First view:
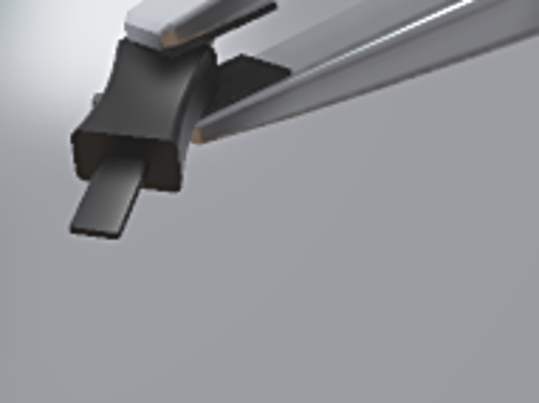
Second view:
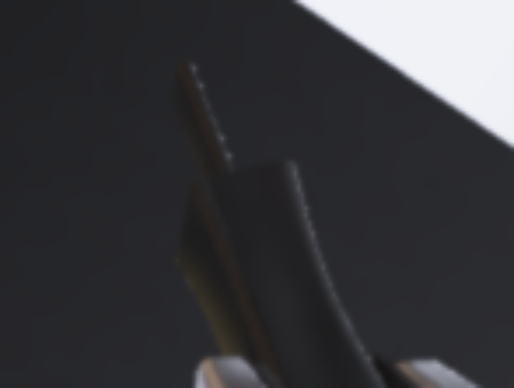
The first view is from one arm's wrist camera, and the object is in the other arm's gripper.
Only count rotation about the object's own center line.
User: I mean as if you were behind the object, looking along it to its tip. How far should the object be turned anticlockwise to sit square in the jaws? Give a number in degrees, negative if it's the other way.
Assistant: -10

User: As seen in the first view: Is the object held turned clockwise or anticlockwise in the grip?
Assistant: Clockwise

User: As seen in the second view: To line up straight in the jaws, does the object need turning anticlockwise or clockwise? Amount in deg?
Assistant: 10° clockwise

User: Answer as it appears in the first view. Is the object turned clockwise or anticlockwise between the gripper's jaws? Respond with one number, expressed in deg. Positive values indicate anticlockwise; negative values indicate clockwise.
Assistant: -10
